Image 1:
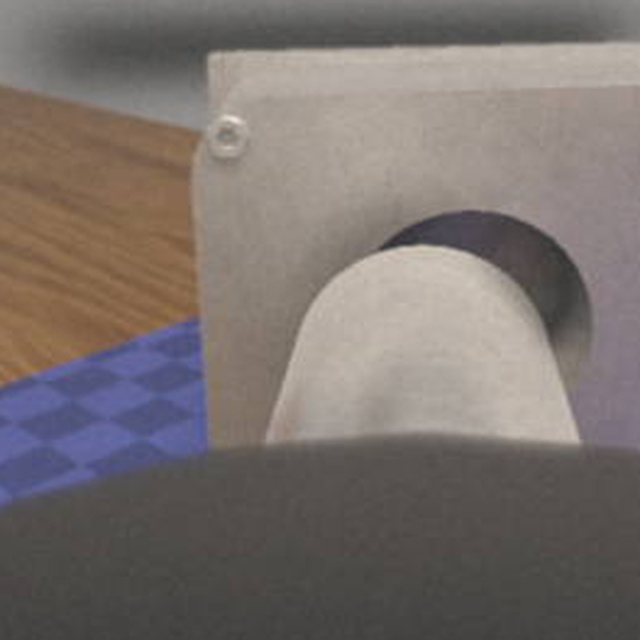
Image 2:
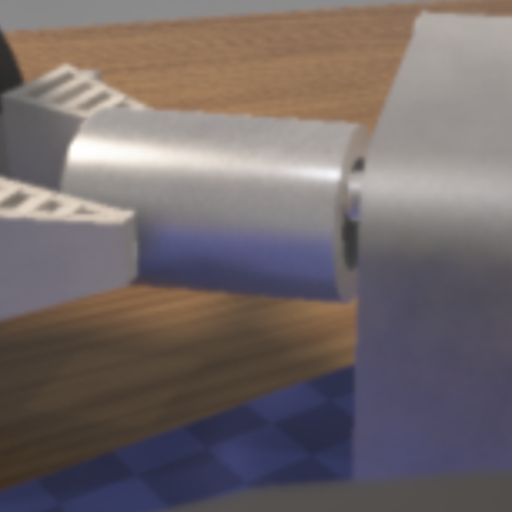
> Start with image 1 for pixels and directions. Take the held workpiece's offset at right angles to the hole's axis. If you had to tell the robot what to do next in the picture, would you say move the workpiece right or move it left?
I'd say move it right.
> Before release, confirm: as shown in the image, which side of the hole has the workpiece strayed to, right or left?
Left
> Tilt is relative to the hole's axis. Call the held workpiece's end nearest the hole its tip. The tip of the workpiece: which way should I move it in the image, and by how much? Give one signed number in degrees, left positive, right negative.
6°
